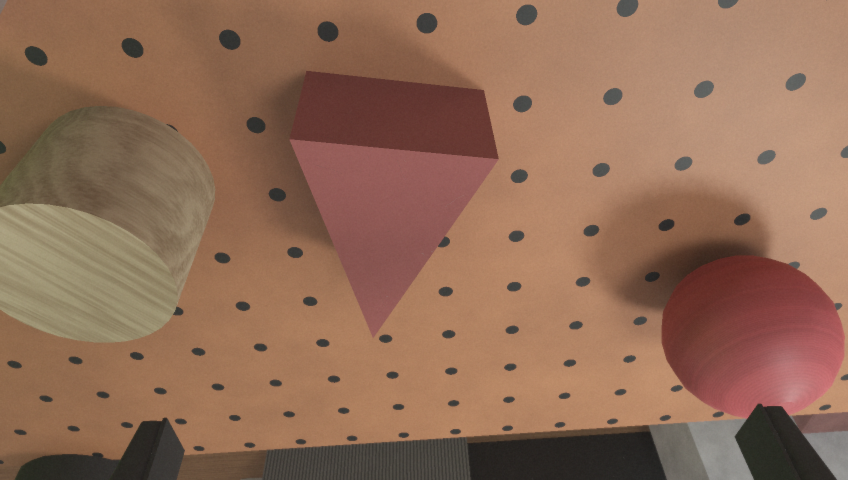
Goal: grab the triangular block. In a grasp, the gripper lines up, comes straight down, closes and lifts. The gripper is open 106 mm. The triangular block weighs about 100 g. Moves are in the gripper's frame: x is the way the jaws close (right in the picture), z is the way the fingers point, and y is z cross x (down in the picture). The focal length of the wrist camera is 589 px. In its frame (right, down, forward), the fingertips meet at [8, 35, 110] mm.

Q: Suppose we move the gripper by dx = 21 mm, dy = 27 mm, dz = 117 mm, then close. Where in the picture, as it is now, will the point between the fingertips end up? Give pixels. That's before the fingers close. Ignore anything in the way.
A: [490, 172]

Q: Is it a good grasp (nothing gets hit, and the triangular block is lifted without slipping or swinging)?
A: No

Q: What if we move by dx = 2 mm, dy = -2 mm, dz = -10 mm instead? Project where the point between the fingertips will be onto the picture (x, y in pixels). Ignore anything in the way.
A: [484, 474]

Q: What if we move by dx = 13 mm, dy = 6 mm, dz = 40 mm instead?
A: [504, 287]

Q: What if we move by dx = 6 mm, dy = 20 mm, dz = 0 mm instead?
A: [486, 475]

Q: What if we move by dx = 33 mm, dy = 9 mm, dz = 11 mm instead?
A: [613, 399]

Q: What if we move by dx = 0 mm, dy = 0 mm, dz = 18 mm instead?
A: [457, 350]

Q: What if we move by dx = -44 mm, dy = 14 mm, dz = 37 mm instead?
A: [273, 325]

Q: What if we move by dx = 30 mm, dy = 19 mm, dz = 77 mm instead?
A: [539, 227]

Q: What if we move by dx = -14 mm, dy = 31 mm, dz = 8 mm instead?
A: [395, 465]
